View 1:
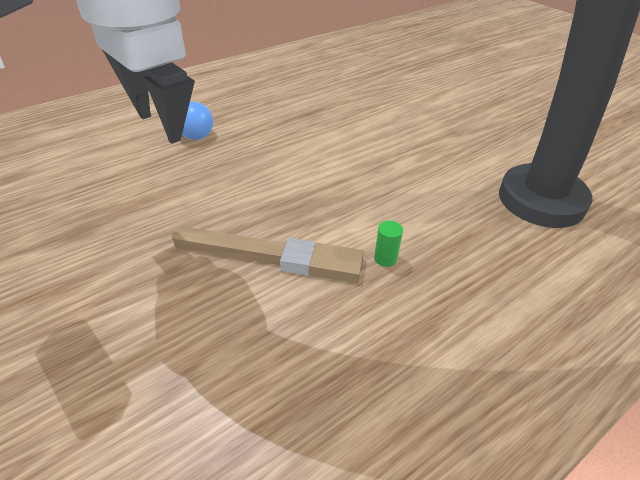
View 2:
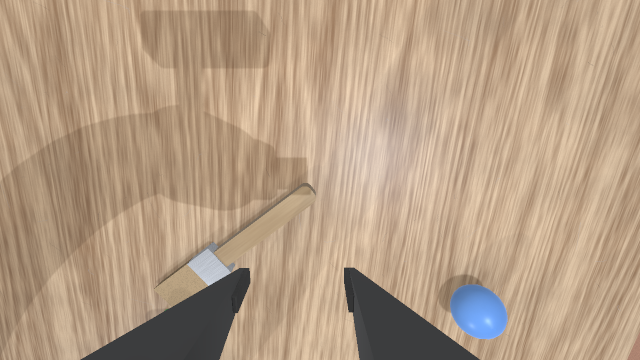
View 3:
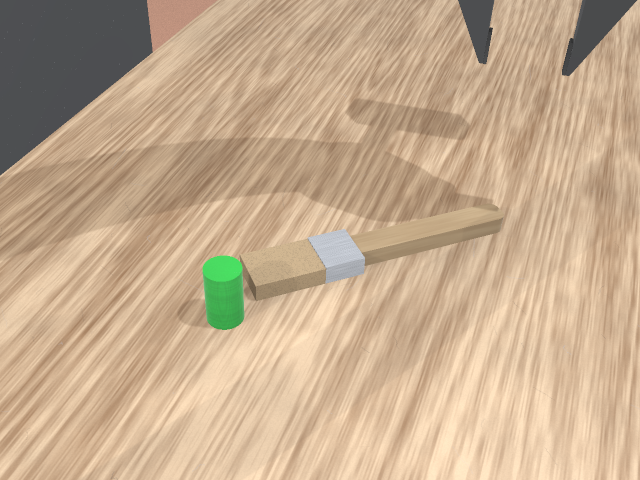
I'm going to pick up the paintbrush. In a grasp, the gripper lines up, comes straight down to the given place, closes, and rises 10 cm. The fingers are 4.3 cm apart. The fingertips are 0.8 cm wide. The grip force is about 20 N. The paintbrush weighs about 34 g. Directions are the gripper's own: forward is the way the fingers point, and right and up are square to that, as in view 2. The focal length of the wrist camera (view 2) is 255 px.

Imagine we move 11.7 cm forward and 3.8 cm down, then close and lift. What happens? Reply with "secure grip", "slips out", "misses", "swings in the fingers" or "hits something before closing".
misses

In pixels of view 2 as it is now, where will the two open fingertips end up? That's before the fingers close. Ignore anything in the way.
(285, 236) and (331, 235)

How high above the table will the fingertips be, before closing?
0.3 cm

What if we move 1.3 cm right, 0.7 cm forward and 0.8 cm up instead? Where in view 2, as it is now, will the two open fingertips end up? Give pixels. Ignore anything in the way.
(280, 249) and (370, 249)

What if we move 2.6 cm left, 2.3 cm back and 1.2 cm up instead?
(159, 284) and (279, 284)

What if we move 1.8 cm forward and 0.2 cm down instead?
(259, 258) and (340, 258)

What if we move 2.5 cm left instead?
(195, 275) and (288, 274)
